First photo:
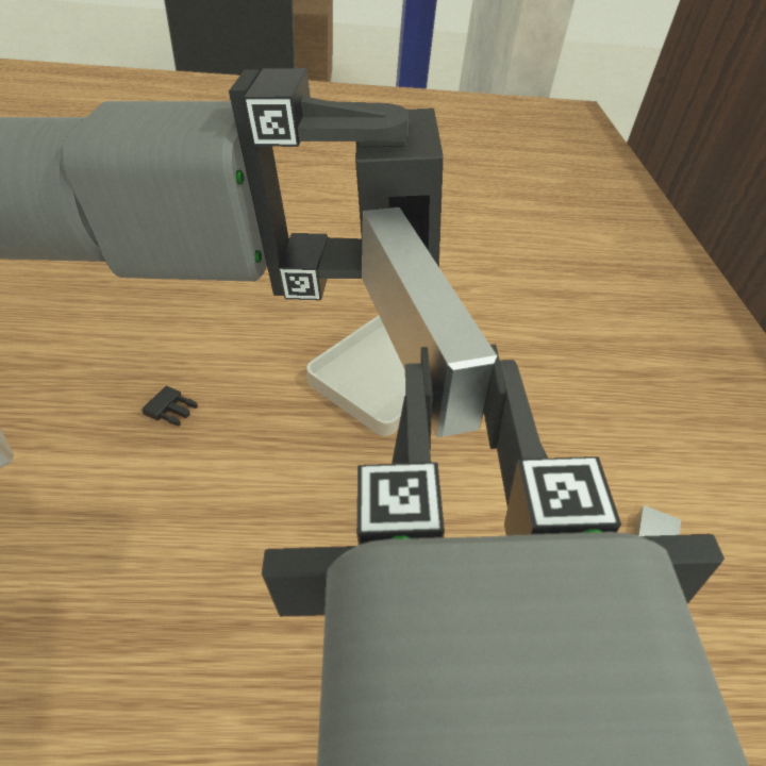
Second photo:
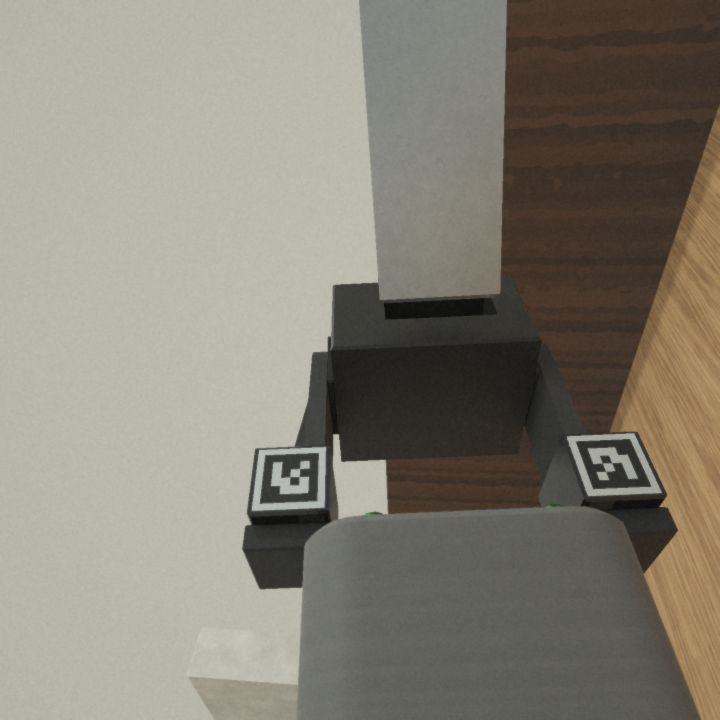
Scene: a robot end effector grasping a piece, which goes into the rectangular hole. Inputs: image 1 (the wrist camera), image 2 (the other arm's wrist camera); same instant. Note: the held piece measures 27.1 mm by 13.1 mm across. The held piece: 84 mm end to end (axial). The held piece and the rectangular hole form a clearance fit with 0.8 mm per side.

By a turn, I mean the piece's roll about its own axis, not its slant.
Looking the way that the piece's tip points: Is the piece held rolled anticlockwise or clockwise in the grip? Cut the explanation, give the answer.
Clockwise
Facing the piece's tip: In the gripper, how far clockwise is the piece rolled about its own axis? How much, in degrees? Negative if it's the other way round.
-5
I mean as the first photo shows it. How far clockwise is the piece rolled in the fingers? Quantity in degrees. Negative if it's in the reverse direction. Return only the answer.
5
